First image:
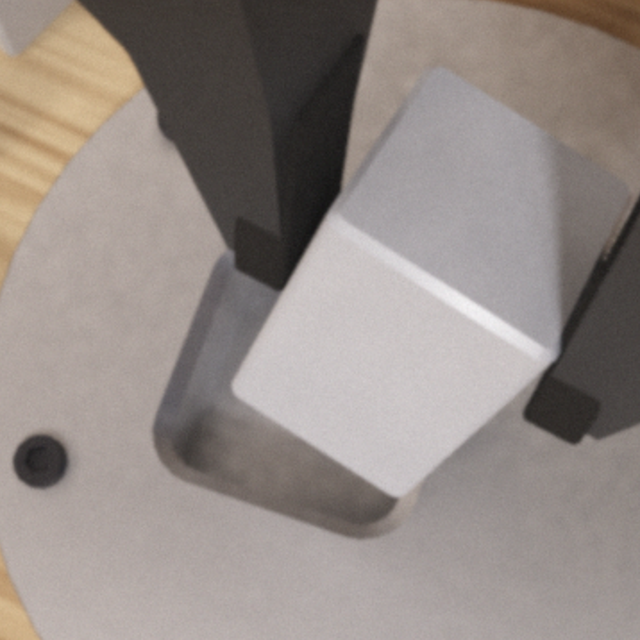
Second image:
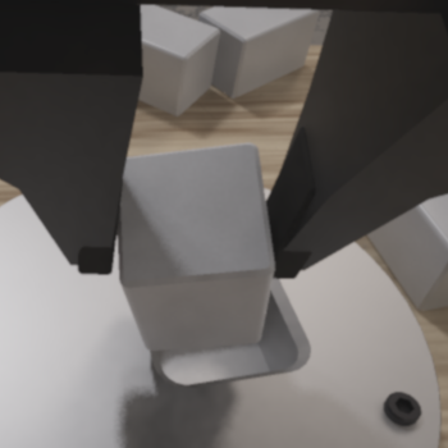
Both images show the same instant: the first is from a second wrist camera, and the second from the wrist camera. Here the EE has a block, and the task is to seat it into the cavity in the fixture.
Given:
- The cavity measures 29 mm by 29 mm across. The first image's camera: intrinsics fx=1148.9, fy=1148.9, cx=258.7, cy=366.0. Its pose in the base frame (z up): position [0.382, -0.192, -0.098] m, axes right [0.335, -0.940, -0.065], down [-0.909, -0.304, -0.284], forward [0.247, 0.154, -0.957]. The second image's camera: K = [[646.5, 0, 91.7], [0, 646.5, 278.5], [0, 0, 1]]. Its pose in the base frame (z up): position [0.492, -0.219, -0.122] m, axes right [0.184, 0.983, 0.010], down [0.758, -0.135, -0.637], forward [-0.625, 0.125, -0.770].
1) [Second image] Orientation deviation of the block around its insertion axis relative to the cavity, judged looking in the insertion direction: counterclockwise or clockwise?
clockwise

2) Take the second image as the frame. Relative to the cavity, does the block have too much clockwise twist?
Yes.

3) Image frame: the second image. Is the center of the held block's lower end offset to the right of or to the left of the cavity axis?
Left

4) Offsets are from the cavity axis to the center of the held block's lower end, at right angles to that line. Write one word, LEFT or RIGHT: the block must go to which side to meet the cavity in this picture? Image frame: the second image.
RIGHT

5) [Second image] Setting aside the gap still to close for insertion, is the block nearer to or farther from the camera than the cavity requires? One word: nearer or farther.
nearer

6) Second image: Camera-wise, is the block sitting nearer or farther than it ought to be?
nearer

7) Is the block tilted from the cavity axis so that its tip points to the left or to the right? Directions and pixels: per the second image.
Right

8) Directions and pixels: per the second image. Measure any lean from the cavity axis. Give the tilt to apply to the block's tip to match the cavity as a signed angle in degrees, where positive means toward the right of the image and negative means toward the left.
-6°

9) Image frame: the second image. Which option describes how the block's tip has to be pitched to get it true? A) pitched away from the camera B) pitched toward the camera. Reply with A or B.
B

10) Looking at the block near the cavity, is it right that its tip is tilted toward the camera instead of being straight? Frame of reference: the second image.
No
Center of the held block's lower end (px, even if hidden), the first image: (357, 373)
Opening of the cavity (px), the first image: (310, 381)
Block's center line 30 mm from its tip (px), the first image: (464, 235)
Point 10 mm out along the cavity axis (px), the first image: (308, 357)
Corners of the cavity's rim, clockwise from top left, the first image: (239, 242), (460, 310), (387, 533), (157, 454)
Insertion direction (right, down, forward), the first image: [0.07, 0.28, 0.96]
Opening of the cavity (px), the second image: (217, 313)
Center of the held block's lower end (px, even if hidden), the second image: (197, 294)
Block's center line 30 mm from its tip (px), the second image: (191, 228)
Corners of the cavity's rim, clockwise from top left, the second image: (135, 271), (258, 254), (308, 360), (169, 382)
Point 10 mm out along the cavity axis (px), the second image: (225, 283)
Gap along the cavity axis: 8.5 mm
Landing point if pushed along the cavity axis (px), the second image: (192, 319)
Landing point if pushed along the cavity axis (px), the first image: (355, 392)

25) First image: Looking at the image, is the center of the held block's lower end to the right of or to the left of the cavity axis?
Right

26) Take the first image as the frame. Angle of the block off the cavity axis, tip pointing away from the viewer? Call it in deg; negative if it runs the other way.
-10

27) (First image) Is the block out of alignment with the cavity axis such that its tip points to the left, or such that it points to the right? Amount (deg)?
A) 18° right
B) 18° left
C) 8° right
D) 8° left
B

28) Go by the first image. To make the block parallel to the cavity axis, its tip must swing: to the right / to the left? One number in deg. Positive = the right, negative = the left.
18
